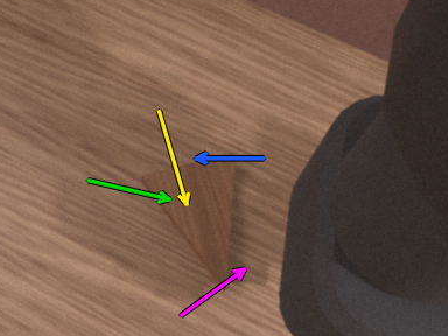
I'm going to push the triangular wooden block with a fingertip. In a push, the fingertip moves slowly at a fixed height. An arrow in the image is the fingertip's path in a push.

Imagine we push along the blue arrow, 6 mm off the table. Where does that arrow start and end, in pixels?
From [263, 158] to [196, 158]

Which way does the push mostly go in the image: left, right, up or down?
left

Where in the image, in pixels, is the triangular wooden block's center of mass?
[200, 207]

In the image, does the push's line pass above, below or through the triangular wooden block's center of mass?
Above it

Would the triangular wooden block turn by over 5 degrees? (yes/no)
yes
